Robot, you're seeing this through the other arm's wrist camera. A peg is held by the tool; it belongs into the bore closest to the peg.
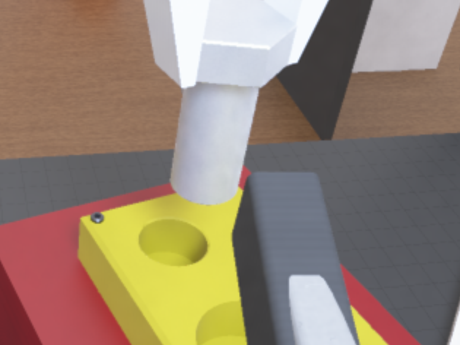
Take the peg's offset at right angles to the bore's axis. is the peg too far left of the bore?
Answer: no
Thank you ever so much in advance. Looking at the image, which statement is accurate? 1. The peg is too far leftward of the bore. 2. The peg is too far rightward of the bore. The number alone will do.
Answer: 2
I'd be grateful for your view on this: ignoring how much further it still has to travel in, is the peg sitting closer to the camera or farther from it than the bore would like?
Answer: closer
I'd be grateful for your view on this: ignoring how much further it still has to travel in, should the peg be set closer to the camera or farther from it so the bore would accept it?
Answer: farther
